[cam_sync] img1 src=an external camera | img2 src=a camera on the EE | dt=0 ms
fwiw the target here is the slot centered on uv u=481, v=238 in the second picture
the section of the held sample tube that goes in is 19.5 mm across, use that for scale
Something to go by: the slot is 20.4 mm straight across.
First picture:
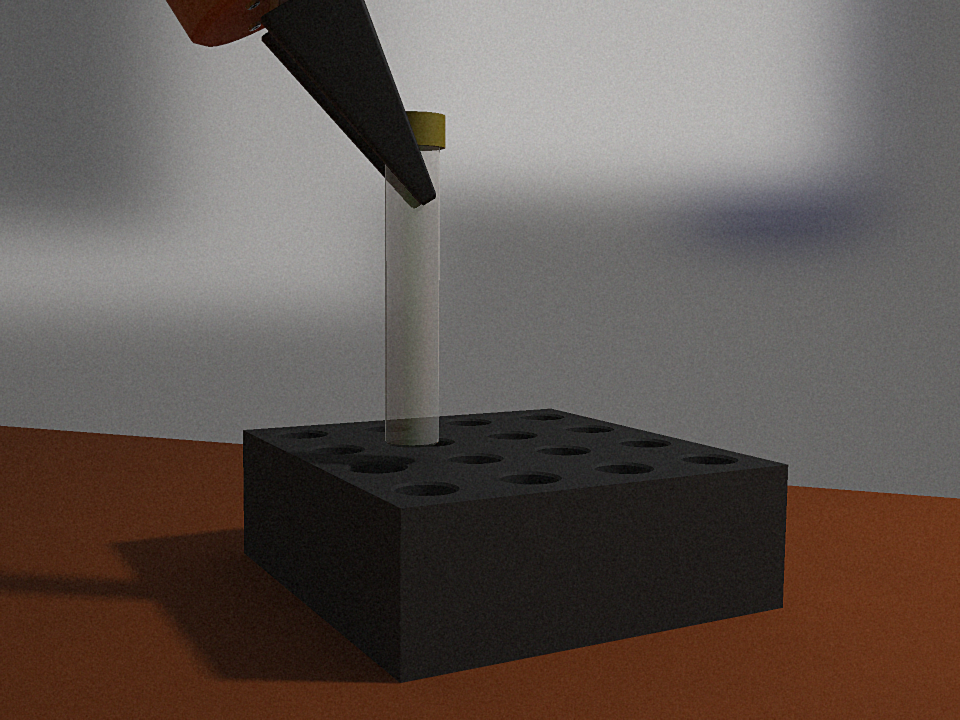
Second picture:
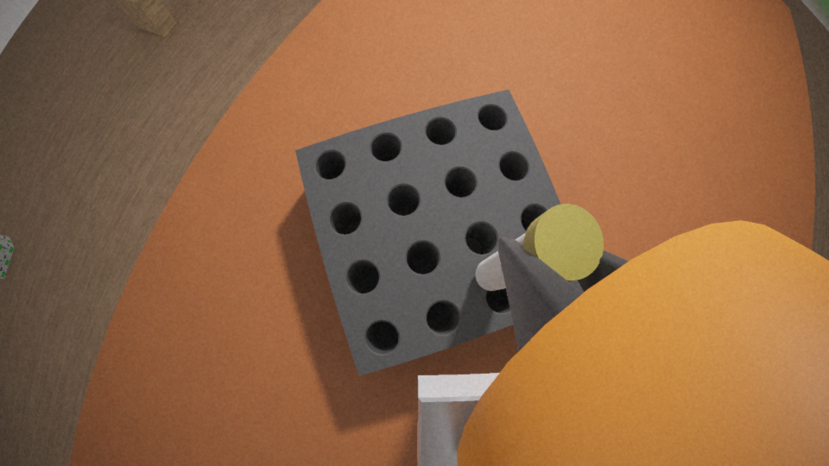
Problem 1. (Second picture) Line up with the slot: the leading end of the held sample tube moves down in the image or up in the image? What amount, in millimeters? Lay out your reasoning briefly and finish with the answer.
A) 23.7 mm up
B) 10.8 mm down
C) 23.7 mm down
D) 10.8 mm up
Tip at (490, 274), slot at (481, 238)
Gap along the axis ≈ 6.8 mm
Pushed straight in, it lands at (488, 275)
Its miss has a component of 37.4 px down in the image
Scale that way ≈ 1.58 px/mm
Offset = 37.4 / 1.58 = 23.7 mm
Answer: A
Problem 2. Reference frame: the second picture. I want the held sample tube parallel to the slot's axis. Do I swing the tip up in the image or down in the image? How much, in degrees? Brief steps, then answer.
Tip at (490, 274)
50 mm back along its center line: (512, 265)
If it were straight, that would be at (512, 265)
The difference has a component of 0.2 px down in the image
At about 2.1 px/mm, that's 0.2 / 2.1 = 0.1 mm
Its top leans asin(0.1 / 50) = 0° that way
Answer: 0°
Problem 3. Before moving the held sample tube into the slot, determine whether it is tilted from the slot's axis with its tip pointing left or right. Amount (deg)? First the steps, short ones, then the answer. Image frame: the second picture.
Tip at (490, 274)
50 mm back along its center line: (512, 265)
If it were straight, that would be at (512, 265)
The difference has a component of 0.1 px left
At about 2.01 px/mm, that's 0.1 / 2.01 = 0.0 mm
Its top leans asin(0.0 / 50) = 0° that way
Answer: 0°
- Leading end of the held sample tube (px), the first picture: (411, 443)
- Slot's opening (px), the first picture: (473, 458)
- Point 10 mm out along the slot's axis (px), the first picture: (474, 431)
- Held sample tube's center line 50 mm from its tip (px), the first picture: (412, 306)
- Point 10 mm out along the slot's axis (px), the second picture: (484, 235)
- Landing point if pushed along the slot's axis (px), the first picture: (411, 461)
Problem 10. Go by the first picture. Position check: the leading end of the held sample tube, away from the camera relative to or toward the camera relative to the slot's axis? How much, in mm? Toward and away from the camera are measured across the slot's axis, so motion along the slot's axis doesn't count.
Toward, 7.4 mm
